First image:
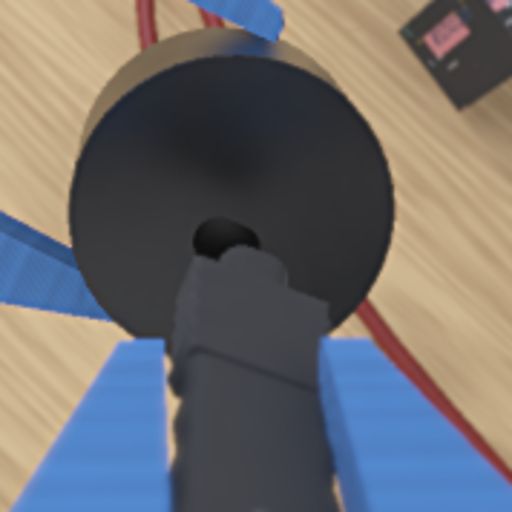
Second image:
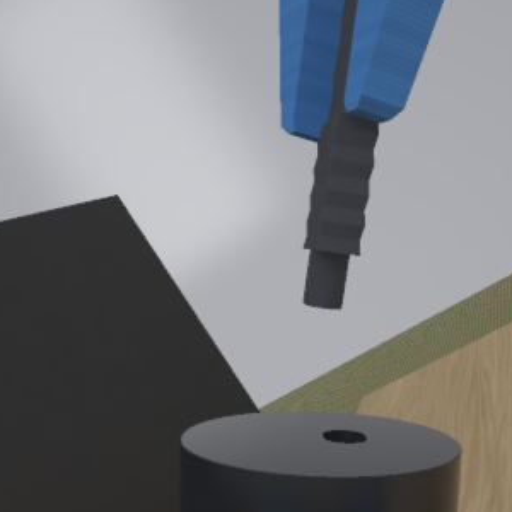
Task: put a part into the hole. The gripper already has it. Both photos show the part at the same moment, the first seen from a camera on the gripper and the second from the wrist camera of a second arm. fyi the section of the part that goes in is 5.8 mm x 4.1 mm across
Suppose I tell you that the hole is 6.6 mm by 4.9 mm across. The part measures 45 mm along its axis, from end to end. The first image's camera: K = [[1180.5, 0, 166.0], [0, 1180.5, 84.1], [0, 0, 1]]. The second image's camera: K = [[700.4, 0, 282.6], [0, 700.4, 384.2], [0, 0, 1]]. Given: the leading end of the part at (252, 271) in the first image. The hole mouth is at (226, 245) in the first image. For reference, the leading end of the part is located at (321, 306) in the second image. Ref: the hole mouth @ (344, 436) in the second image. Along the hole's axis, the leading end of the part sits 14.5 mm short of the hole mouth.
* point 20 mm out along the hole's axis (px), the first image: (244, 331)
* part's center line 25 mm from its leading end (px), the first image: (254, 447)
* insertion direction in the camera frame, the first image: [-0.02, -0.20, 0.98]
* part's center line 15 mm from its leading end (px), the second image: (342, 164)
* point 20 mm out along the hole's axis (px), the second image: (351, 255)
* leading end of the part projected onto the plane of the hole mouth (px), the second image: (317, 436)
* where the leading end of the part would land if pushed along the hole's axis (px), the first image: (238, 215)
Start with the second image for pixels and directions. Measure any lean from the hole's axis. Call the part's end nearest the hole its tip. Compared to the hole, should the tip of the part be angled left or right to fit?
Right.
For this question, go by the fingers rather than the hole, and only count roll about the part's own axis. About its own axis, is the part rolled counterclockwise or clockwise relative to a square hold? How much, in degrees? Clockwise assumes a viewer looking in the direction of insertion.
clockwise, 20°
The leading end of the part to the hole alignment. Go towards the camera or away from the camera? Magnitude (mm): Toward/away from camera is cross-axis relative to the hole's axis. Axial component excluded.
away, 1 mm
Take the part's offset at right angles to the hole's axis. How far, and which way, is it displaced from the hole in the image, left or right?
3 mm left
